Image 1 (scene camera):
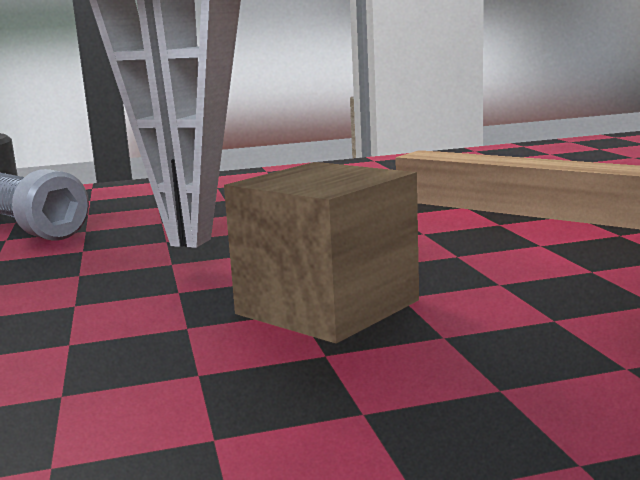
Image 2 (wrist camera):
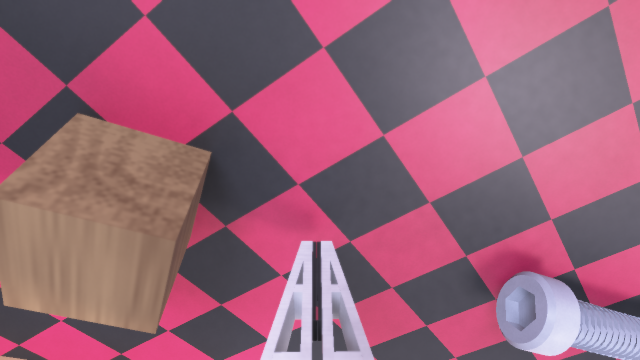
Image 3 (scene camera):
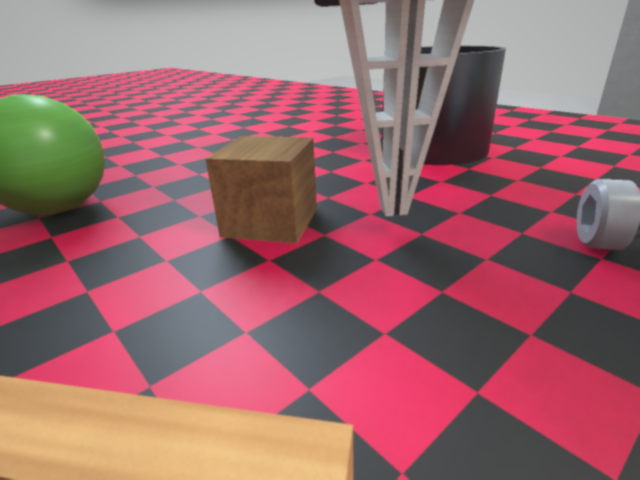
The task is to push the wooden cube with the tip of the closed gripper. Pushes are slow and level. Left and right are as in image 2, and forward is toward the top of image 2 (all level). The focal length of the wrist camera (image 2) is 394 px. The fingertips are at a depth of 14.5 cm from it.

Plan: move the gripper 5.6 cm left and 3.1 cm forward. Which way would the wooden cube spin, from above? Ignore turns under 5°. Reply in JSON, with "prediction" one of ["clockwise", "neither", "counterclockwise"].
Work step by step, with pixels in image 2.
The push goes from [316, 252] to [141, 184].
In image 2, it goes mostly left.
The center of mass is at [116, 222]. Projected to the push's height, it's at [127, 203].
The push's line passes above the center of mass.
Pushing left, above the center of mass, turns it counterclockwise.
Answer: {"prediction": "counterclockwise"}

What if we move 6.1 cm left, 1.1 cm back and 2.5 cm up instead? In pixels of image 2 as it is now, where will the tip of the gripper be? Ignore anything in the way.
[133, 330]

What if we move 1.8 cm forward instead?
[316, 214]

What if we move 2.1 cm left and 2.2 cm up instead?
[250, 303]
